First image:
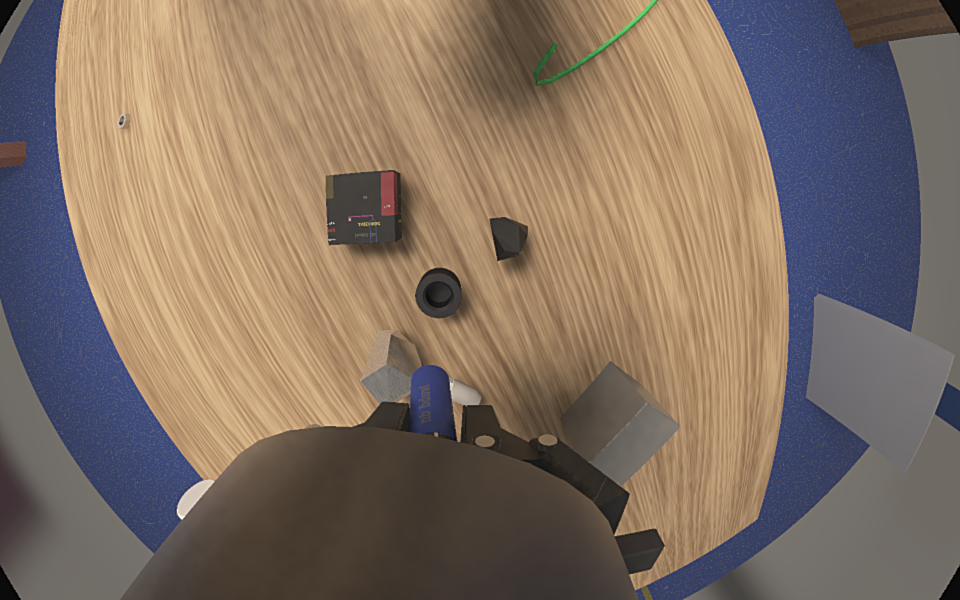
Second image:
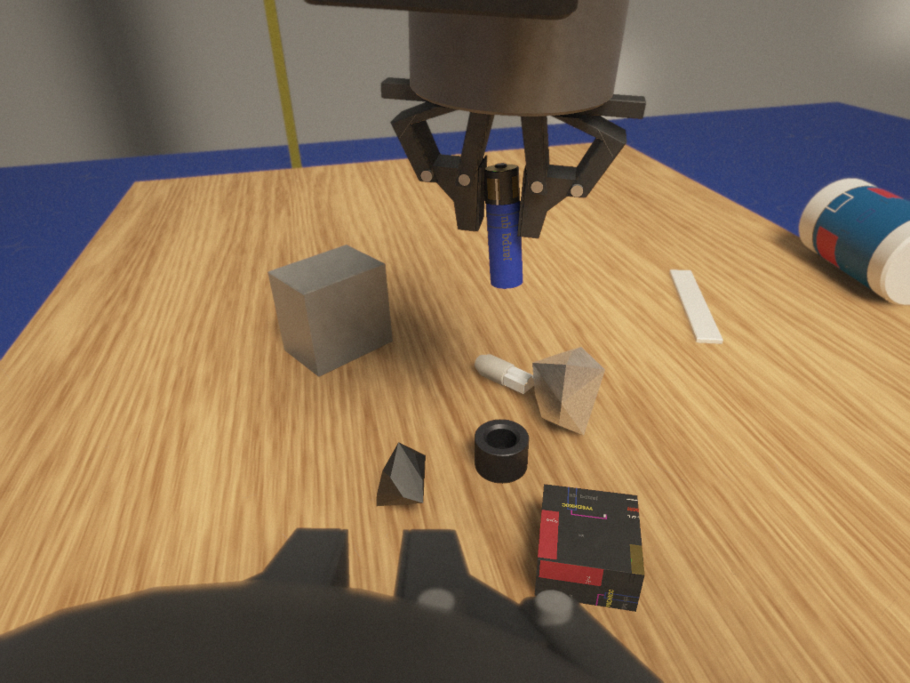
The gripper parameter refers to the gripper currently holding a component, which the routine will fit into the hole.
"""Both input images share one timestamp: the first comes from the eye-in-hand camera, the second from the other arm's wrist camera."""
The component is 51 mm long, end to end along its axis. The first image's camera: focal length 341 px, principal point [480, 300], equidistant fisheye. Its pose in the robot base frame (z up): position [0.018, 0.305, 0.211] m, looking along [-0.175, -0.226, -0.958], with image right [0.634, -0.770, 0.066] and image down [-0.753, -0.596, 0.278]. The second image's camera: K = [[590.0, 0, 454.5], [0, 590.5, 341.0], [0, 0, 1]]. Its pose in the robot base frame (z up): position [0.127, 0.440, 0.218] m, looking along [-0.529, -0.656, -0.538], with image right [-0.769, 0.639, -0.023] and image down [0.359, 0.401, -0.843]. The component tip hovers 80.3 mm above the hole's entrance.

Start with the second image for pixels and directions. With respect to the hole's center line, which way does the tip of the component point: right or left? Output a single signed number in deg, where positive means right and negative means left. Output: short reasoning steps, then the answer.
Tip at [506, 283]
50 mm back along its center line: [501, 167]
If it were straight, that would be at [509, 169]
The difference has a component of 8.9 px left
At about 2.52 px/mm, that's 8.9 / 2.52 = 3.5 mm
Its tail end leans asin(3.5 / 50) = 4° that way, so its tip points right
Final answer: 4
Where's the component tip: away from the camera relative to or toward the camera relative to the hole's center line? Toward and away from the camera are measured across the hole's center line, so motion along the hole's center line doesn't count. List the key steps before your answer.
The second image: tip at [506, 283], hole at [501, 436]
The first image: tip at [430, 380], hole at [438, 296]
Let g be the gap along the axis, d the offset away from the second image's camera, and s the offset to the right in the second image
s ≈ 0.5 mm
In the second image it looks 66.7 mm out along the axis: 0.75 g + 0.66 d = 66.7
In the first image it looks 31.3 mm out along the axis: 0.27 g + 0.91 d + 0.3 s = 31.3
Solving: g = 79.6 mm, d = 10.6 mm
Final answer: away
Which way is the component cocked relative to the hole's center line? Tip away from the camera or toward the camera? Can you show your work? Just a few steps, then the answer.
Tip at [506, 283]
50 mm back along its center line: [501, 167]
If it were straight, that would be at [509, 169]
The difference has a component of 3.0 px away from the camera
At about 0.73 px/mm, that's 3.0 / 0.73 = 4.1 mm
Its tail end leans asin(4.1 / 50) = 5° that way, so its tip points toward the camera
Final answer: toward
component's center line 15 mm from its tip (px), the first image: [431, 405]
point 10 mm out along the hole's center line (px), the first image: [437, 301]
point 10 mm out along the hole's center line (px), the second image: [502, 420]
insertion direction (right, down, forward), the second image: [0.02, 0.84, 0.54]
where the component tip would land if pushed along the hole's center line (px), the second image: [503, 423]
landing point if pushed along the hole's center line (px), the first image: [439, 312]
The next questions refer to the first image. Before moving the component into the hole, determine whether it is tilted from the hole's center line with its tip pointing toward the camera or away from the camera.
toward
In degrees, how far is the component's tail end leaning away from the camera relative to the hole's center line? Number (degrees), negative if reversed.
3
